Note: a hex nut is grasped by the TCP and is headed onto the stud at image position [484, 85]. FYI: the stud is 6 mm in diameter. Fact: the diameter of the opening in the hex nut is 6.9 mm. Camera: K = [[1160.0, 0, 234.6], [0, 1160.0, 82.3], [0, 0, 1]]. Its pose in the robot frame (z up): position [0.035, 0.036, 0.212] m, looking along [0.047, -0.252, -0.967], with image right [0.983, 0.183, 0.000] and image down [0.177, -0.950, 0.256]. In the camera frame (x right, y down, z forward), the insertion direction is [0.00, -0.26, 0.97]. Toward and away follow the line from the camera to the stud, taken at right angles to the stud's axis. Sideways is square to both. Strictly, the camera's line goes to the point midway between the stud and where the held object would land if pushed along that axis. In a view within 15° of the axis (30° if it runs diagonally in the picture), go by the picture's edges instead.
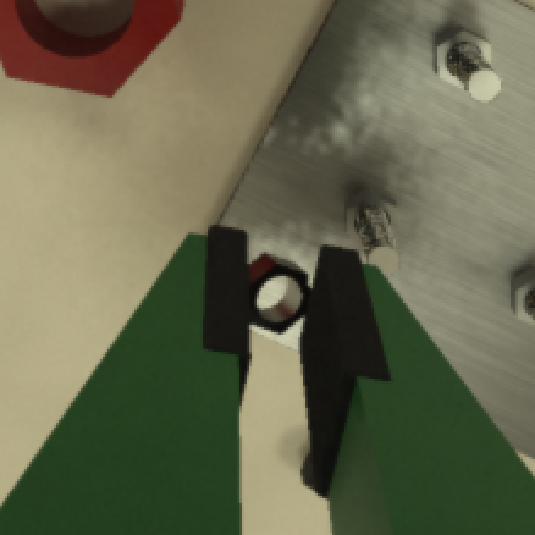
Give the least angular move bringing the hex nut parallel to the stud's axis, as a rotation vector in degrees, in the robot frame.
[6, -20, 0]
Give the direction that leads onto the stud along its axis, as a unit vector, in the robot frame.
[0.00, 0.00, -1.00]
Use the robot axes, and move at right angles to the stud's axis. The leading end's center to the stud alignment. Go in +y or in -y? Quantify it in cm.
2.90 cm +y
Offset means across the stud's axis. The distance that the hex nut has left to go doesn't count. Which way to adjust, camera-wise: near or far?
Near.
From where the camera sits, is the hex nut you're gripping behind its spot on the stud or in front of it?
Behind
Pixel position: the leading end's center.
(265, 286)
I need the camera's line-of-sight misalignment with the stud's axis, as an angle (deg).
19
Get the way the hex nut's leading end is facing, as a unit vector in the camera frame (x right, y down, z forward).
[-0.35, -0.20, 0.91]
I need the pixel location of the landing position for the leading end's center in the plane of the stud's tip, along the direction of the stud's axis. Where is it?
(261, 212)
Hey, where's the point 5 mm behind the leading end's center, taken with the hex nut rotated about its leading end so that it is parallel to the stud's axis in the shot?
(266, 301)
